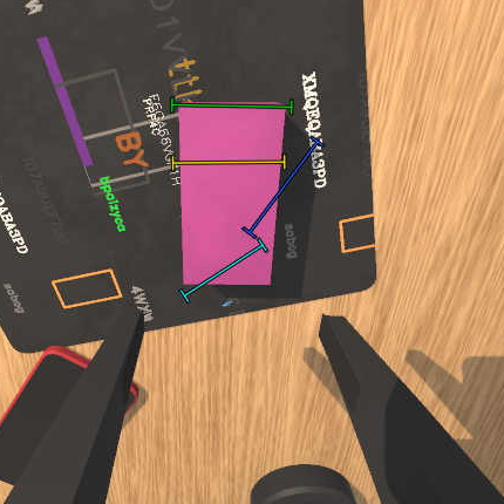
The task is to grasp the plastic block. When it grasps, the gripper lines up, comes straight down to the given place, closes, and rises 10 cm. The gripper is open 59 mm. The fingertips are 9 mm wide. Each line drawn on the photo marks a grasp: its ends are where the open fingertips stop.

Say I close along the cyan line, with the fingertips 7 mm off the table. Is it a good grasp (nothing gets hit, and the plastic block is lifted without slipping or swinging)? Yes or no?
No
